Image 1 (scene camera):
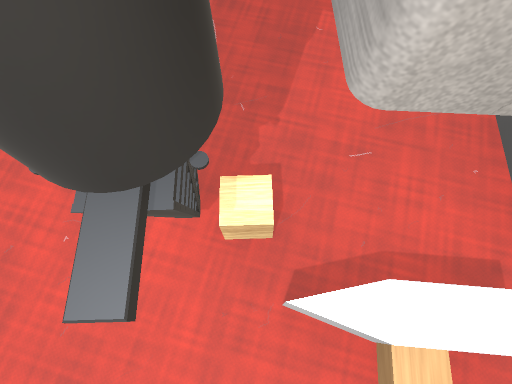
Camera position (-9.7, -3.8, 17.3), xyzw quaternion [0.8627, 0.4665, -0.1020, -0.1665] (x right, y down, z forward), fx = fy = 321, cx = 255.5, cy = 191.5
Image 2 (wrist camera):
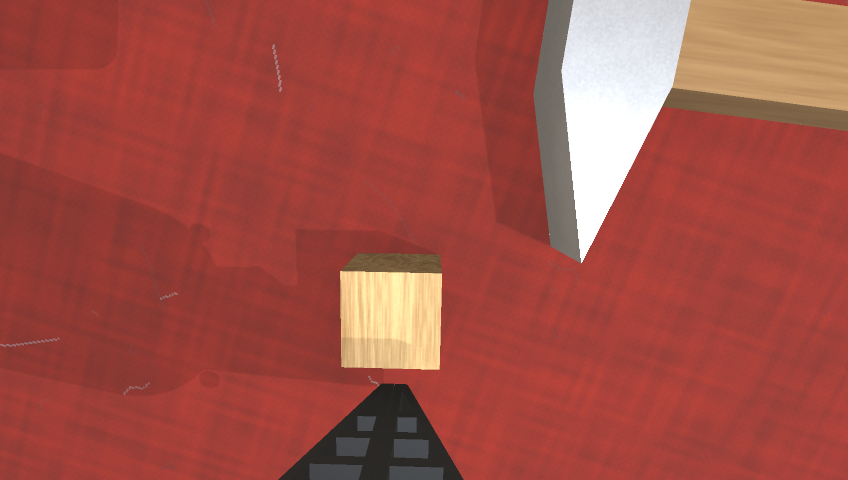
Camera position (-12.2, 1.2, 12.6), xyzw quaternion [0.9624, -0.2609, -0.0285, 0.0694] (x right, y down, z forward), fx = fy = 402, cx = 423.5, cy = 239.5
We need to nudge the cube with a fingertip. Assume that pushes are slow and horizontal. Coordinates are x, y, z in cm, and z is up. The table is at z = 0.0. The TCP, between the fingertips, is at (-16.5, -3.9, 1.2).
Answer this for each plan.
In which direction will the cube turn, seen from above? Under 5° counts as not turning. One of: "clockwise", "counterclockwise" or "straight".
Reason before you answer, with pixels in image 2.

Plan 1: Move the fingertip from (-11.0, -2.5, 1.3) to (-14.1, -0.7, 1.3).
Center of mass: (395, 305)
Path: (532, 273) to (408, 270)
Looking along the push, its line passes 1.1 cm right of the center of mass.
Pushing on the right turns it counterclockwise.
Answer: counterclockwise
